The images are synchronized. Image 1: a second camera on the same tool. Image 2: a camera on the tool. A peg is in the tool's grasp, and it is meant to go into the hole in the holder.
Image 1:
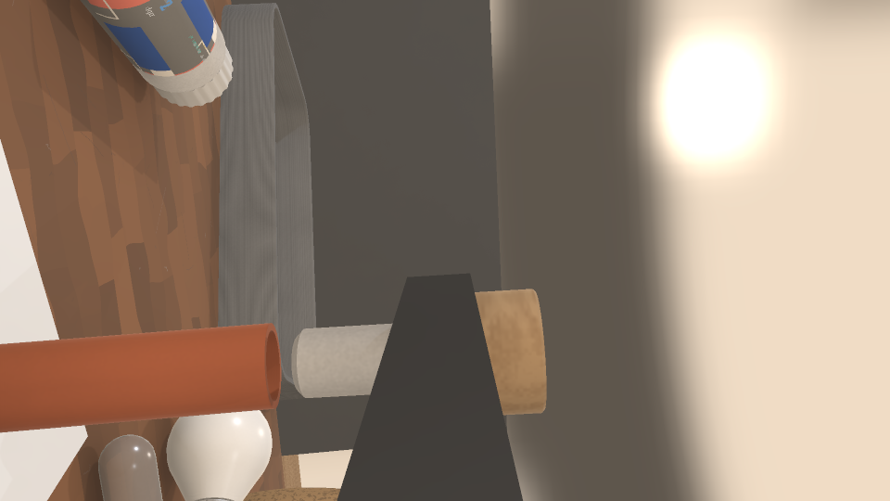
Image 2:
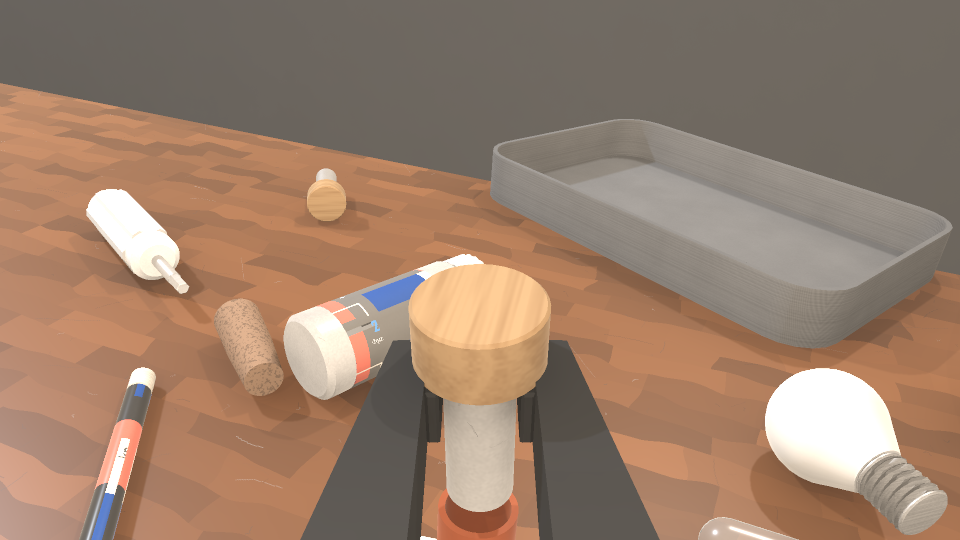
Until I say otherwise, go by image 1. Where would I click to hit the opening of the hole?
(273, 365)
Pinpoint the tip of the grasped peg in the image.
(299, 363)
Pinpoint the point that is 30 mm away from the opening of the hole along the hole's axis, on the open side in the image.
(444, 351)
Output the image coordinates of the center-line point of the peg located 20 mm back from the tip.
(412, 357)
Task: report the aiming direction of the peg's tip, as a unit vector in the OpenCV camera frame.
[-1.00, 0.06, 0.04]
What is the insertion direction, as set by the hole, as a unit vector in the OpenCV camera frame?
[-0.99, 0.07, -0.07]
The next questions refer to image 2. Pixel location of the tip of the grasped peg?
(479, 488)
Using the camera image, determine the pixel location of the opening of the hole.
(478, 506)
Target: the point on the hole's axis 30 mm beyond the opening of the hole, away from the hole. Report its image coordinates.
(488, 372)
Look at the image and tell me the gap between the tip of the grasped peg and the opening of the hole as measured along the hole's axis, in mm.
4.4
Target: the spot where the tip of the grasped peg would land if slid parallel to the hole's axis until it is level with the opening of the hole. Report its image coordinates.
(478, 506)
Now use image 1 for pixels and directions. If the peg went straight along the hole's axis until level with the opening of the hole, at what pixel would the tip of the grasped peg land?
(273, 365)
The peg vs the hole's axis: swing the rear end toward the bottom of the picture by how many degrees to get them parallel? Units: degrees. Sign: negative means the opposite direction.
-1
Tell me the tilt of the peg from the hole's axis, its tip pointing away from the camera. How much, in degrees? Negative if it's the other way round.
7
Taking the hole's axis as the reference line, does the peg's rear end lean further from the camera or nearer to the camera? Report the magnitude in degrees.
7 degrees nearer
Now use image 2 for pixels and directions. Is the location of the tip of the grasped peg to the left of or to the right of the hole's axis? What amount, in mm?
0.0 mm
